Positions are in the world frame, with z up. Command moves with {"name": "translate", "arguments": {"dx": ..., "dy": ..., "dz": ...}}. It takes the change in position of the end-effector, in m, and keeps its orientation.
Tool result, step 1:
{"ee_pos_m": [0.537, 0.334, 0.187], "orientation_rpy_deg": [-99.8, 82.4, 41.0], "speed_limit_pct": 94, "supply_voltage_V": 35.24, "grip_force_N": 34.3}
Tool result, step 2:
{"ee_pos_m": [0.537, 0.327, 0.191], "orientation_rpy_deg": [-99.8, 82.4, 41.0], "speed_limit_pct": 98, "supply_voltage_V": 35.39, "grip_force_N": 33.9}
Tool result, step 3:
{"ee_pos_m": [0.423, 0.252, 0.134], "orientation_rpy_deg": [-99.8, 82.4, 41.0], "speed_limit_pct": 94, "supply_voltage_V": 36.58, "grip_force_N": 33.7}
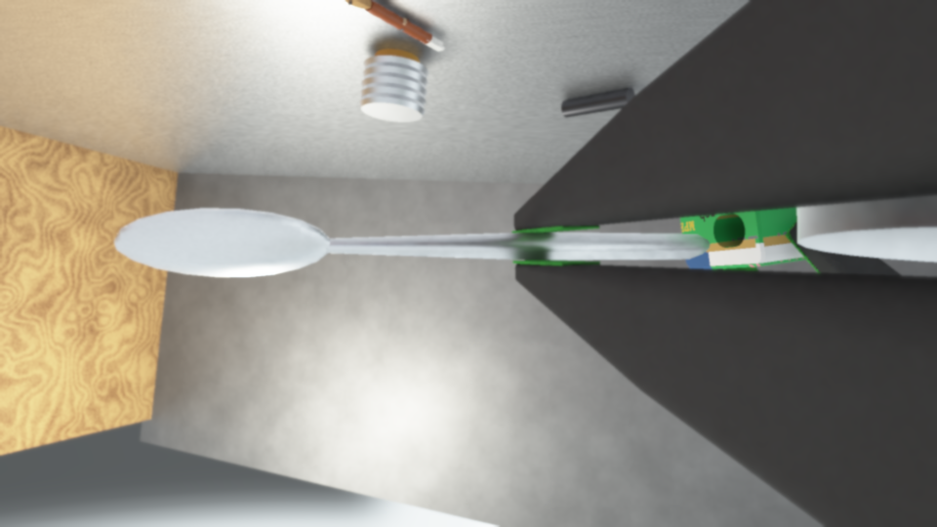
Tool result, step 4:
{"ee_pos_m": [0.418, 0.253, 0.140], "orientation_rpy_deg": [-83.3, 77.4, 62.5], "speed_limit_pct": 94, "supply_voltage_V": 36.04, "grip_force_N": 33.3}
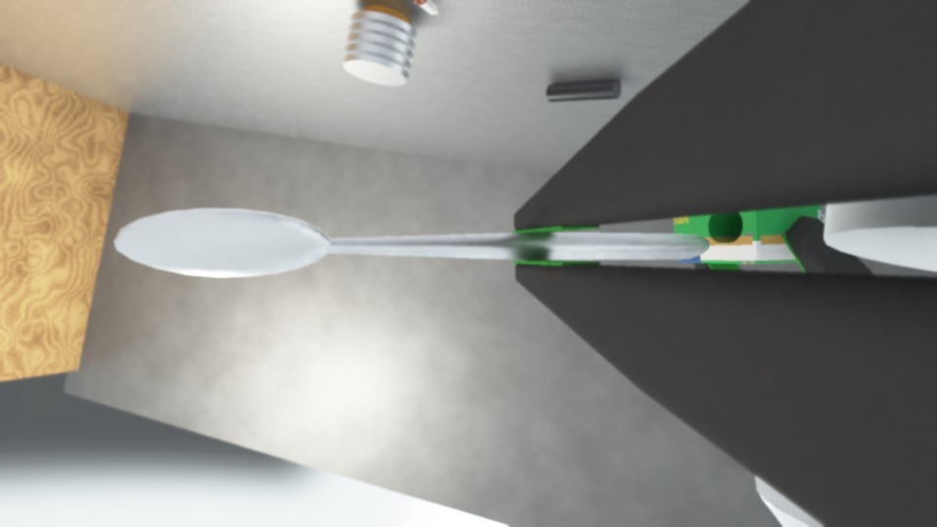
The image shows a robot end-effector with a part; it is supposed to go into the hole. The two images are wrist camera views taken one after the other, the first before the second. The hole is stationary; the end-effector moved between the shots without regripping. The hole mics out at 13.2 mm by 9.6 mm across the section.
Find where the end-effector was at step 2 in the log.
[0.537, 0.327, 0.191]

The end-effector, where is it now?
[0.418, 0.253, 0.140]
